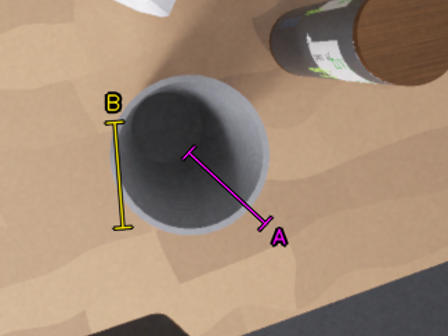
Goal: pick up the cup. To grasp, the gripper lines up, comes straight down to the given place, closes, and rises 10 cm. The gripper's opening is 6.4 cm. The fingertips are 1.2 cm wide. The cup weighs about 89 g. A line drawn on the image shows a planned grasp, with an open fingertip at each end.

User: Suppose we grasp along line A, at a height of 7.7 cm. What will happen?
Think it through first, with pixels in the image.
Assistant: Open fingertips: [188, 152] and [265, 223]
Way in: clear.
The fingers overlap it by 3.3 cm from their tips.
Width at the pads: 0.6 cm
Once gripped, the pads press on it about 10° from head-on.
Weight: about 89 g
Center of mass: [175, 137], 4.0 cm horizontally from the middle of where it's gripped
The pads can hold that.
Answer: It's held firmly, and lifts cleanly.
